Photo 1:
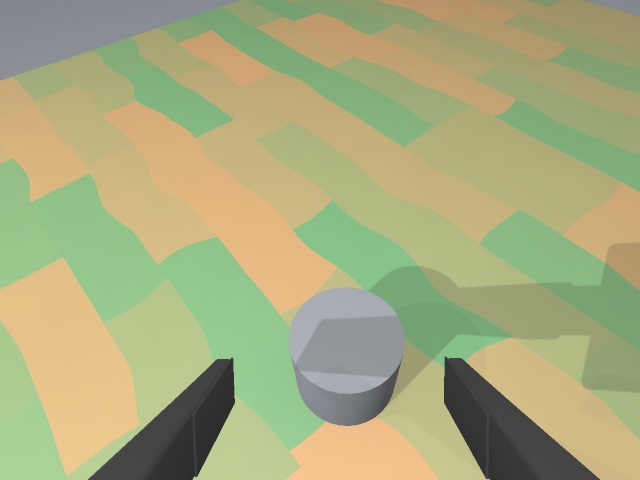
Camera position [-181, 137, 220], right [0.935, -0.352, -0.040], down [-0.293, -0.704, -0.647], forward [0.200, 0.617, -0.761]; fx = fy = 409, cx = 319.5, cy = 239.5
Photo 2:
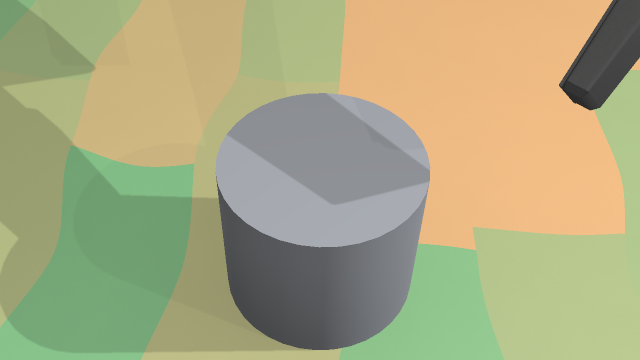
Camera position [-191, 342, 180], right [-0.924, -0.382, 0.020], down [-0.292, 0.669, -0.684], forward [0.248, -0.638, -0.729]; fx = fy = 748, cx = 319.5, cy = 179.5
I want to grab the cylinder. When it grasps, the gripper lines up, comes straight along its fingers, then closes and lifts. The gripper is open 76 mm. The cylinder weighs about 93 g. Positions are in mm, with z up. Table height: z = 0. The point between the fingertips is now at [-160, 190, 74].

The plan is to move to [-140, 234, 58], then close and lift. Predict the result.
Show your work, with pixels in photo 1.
Open fingertips: [261, 292] and [424, 290]
Their height above the table: 58 mm
Way in: clear.
Between the pads: nothing. They close 10 mm short of it.
Answer: The fingers miss it, and close on air.
